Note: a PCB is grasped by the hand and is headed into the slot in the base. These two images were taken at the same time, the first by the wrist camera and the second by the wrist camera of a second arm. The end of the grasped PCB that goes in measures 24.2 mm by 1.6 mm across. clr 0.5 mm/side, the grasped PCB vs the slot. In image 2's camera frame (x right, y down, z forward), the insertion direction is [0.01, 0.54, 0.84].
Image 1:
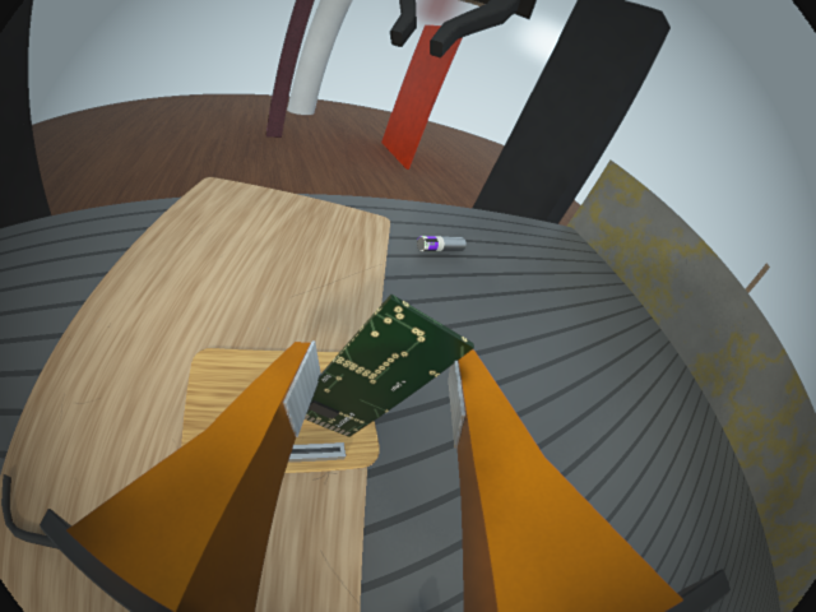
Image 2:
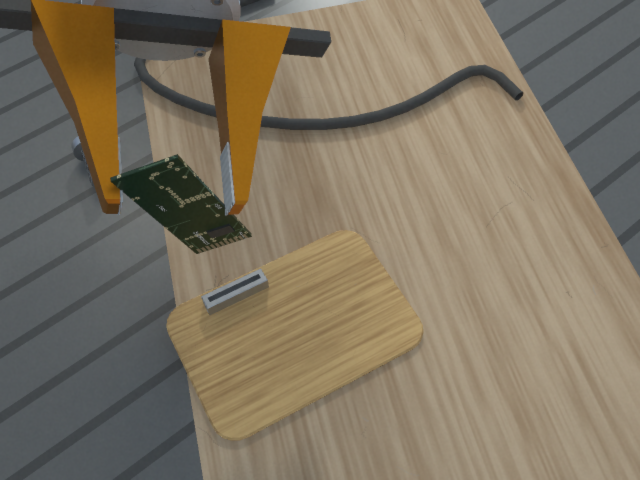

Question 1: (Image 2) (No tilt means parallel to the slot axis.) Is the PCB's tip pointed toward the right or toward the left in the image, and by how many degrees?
Toward the right, 18°

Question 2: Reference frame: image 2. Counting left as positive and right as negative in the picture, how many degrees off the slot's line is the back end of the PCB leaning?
18°

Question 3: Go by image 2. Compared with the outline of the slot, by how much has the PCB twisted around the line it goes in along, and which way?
Clockwise, 19°.

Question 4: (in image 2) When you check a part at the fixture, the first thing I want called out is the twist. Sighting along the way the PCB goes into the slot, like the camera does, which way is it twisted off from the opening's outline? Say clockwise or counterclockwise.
clockwise

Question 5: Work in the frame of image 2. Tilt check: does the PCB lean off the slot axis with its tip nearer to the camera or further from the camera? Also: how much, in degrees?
Further, 4°
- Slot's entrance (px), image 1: (314, 450)
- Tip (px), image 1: (320, 424)
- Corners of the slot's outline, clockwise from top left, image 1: (287, 448), (340, 446), (340, 451), (287, 454)
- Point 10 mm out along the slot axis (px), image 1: (315, 444)
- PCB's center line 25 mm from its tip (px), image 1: (352, 396)
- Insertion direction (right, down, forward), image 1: [-0.32, 0.66, 0.68]
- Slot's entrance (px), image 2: (234, 287)
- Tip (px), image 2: (223, 244)
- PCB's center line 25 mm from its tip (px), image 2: (196, 217)
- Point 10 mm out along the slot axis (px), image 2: (231, 276)
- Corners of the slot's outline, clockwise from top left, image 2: (207, 297), (258, 273), (261, 278), (209, 302)
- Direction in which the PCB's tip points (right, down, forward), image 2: [0.29, 0.39, 0.88]
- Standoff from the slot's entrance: 36.7 mm
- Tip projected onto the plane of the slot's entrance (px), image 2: (234, 288)
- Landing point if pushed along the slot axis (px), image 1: (314, 450)
